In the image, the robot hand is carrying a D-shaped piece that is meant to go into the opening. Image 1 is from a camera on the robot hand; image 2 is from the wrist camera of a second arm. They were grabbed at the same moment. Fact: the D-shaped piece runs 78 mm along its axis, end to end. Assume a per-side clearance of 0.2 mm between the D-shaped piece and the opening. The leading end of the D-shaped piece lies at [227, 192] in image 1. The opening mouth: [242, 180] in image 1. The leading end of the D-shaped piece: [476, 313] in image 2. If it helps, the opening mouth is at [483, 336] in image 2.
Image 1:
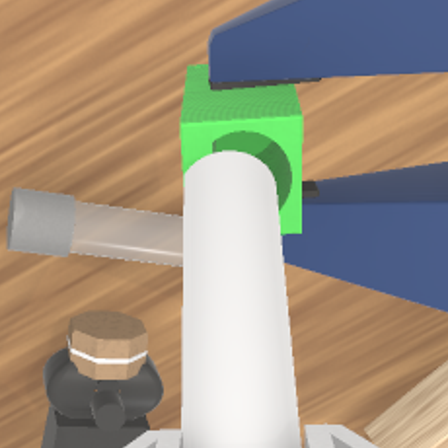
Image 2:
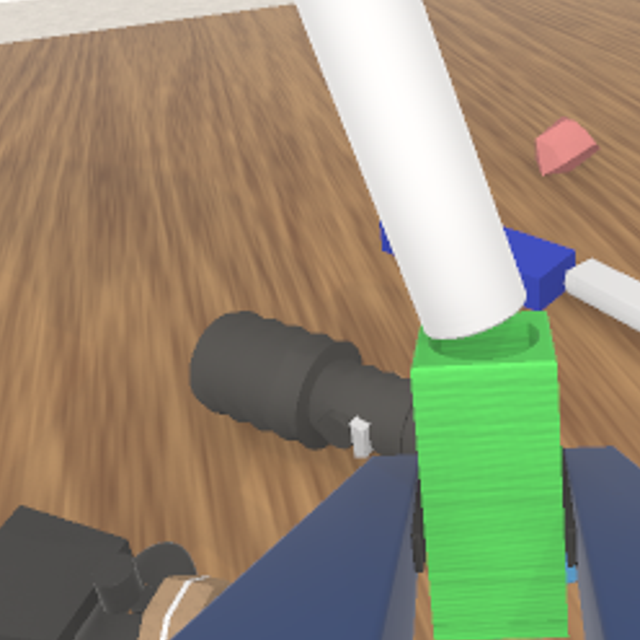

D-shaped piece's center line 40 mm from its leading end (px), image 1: [234, 383]
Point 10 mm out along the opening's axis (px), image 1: [243, 203]
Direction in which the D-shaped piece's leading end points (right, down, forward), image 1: [0.03, -0.76, 0.65]
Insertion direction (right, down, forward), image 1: [0.07, -0.55, 0.83]
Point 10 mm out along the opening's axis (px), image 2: [479, 264]
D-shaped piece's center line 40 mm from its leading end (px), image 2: [367, 23]
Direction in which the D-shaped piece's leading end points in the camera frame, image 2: [0.34, 0.91, 0.23]
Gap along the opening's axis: 2.4 mm
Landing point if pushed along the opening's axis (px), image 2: [477, 330]
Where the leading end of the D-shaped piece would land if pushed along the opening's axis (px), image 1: [227, 187]
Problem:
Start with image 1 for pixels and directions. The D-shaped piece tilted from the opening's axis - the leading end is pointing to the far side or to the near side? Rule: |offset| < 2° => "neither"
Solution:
Near side
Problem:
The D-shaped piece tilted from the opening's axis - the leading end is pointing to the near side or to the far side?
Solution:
Near side
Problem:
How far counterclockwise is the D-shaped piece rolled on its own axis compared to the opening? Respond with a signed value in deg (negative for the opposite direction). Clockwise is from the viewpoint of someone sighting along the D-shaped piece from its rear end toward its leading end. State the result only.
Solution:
25
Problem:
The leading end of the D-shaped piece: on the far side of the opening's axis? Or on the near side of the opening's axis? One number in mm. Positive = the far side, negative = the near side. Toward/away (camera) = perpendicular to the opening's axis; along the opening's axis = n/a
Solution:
0.9
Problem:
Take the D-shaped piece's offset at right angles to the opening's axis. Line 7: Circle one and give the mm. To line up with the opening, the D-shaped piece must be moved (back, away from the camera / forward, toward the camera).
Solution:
Forward, toward the camera, 0.9 mm
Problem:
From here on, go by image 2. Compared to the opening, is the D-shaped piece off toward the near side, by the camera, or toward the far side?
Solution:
Toward the far side, 2.3 mm.
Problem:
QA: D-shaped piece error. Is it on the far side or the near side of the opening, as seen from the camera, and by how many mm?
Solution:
Far side, 2.3 mm
